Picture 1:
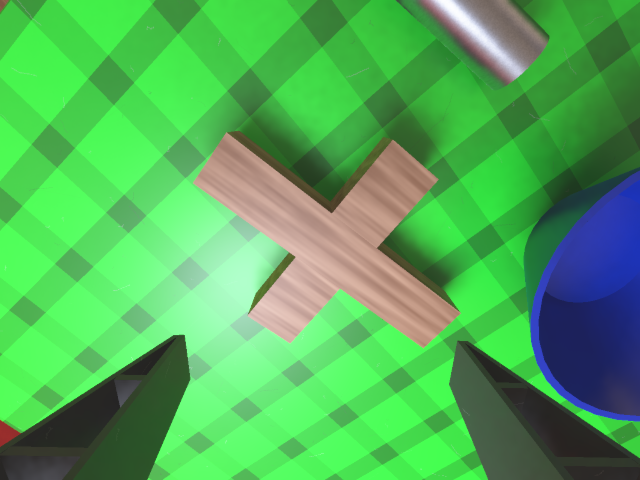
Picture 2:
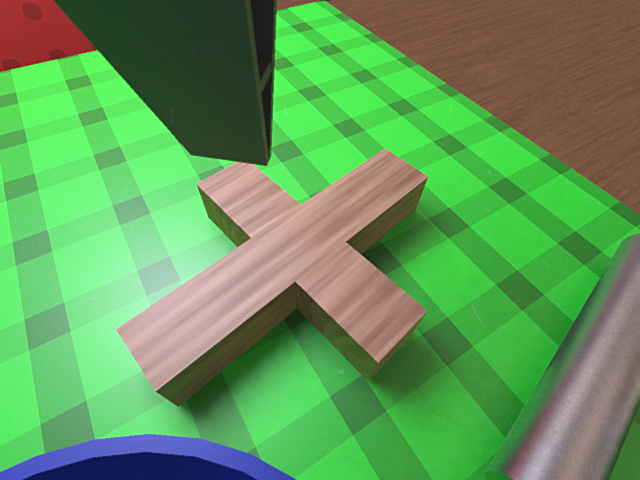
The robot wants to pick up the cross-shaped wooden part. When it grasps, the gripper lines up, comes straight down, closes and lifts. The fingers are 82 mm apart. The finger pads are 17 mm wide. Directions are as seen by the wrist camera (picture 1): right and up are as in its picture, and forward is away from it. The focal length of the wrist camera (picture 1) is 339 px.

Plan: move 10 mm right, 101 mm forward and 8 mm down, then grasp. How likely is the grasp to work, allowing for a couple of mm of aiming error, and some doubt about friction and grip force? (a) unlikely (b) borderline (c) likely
a

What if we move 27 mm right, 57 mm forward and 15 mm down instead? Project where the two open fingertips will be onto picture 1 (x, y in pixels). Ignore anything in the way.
(291, 348) and (463, 351)

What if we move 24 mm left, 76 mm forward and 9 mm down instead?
(198, 324) and (352, 328)

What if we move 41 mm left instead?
(55, 357) and (321, 363)

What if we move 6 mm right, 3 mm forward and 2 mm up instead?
(210, 347) and (467, 352)

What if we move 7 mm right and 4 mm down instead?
(209, 372) and (474, 377)

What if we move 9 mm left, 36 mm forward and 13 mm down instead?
(198, 359) and (396, 363)

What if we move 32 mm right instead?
(291, 357) and (555, 363)
